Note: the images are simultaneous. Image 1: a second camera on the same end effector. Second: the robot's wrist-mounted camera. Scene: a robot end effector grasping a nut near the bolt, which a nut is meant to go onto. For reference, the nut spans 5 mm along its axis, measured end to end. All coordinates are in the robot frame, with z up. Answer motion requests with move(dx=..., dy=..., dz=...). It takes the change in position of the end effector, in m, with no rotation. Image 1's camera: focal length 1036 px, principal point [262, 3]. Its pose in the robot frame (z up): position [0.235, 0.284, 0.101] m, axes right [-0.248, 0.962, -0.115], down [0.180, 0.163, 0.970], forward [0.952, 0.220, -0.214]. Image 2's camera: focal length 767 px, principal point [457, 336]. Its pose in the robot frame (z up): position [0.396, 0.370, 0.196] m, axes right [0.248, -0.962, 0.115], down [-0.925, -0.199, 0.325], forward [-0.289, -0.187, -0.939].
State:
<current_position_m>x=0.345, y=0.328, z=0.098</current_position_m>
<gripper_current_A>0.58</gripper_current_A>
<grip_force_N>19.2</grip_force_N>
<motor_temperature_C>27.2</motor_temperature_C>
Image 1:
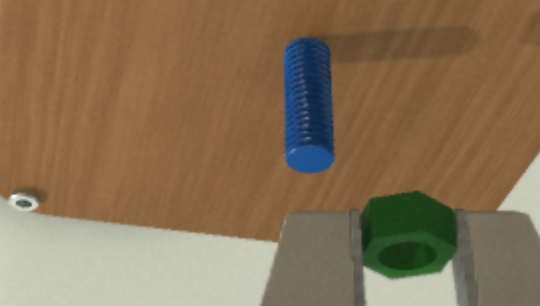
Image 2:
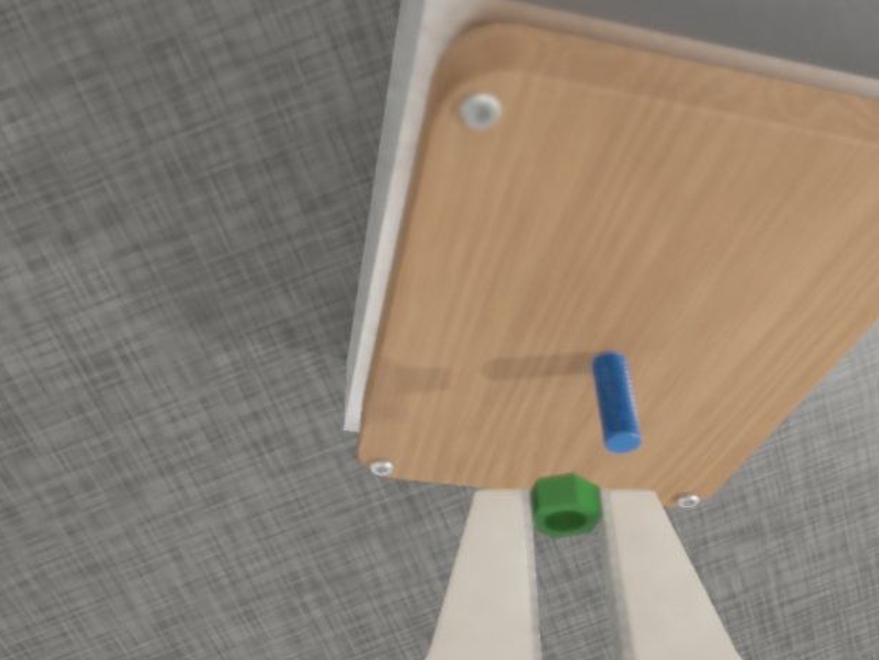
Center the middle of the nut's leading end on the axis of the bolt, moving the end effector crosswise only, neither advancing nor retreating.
move(dx=0.003, dy=-0.010, dz=0.001)

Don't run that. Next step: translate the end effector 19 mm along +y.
move(dx=0.000, dy=0.019, dz=0.000)
